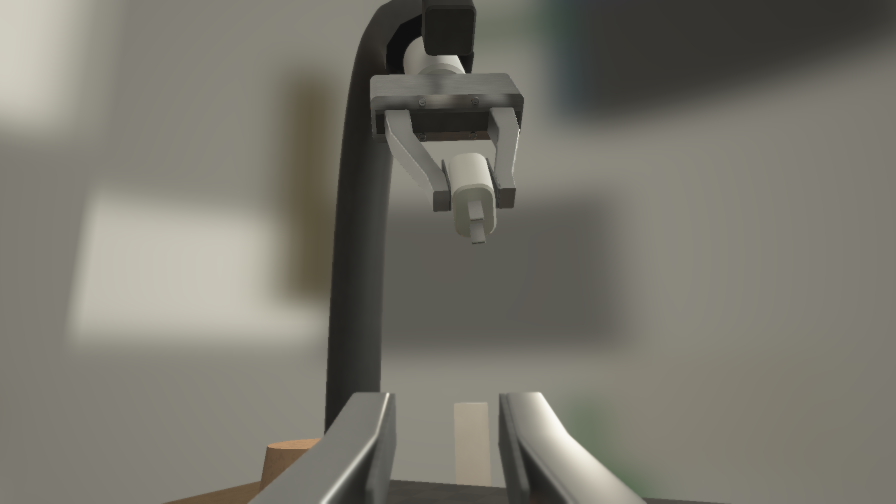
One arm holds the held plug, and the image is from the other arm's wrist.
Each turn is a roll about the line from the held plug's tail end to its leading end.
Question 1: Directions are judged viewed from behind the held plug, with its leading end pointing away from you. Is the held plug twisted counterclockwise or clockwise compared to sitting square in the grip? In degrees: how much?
Clockwise, 7 deg
